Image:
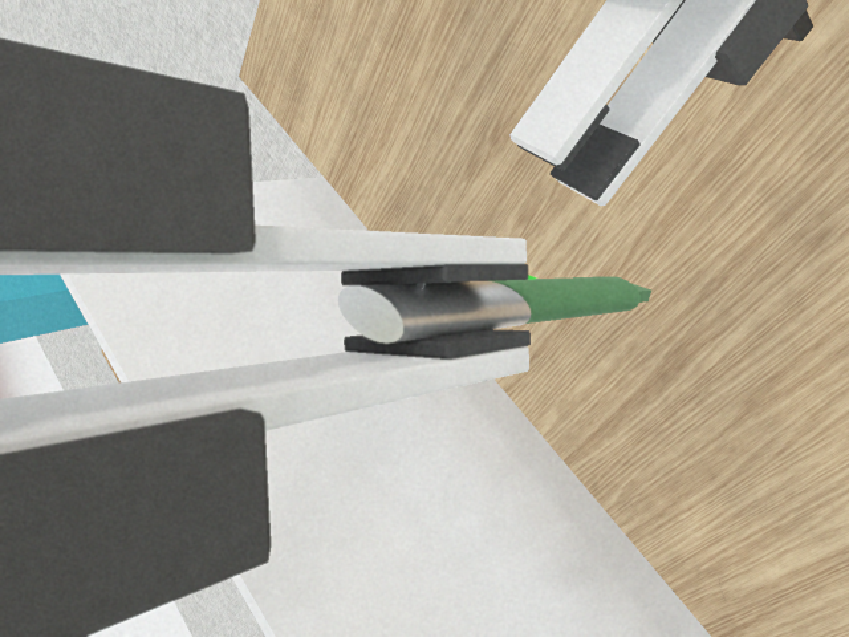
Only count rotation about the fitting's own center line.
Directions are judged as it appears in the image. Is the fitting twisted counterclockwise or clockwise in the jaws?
Clockwise
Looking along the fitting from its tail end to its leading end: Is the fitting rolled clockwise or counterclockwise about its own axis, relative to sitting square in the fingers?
Clockwise
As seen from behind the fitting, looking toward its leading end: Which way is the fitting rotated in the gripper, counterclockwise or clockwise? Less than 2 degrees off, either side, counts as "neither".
Clockwise
